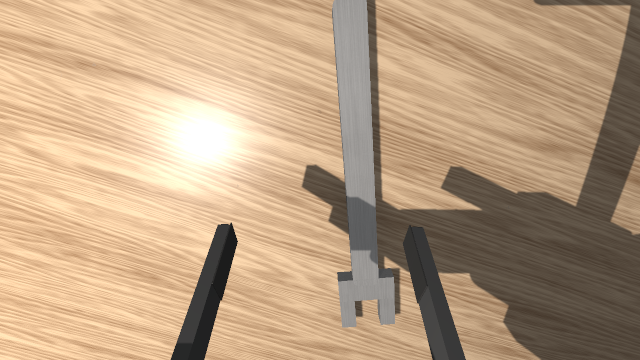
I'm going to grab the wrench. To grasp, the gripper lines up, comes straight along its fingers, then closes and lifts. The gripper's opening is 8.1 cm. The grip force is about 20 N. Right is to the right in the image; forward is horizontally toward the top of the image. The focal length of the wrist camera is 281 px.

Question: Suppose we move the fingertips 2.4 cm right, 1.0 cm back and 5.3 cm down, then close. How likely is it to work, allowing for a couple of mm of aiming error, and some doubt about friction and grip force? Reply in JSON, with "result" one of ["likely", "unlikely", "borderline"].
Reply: {"result": "borderline"}

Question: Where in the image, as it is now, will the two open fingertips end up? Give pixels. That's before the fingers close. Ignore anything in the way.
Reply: [295, 207] and [417, 209]

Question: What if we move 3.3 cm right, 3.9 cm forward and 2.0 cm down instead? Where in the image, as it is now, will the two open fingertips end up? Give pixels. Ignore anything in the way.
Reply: [306, 142] and [468, 144]

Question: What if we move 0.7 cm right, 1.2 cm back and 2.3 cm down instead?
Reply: [260, 232] and [404, 234]

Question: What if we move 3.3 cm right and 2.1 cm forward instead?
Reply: [304, 191] and [484, 194]
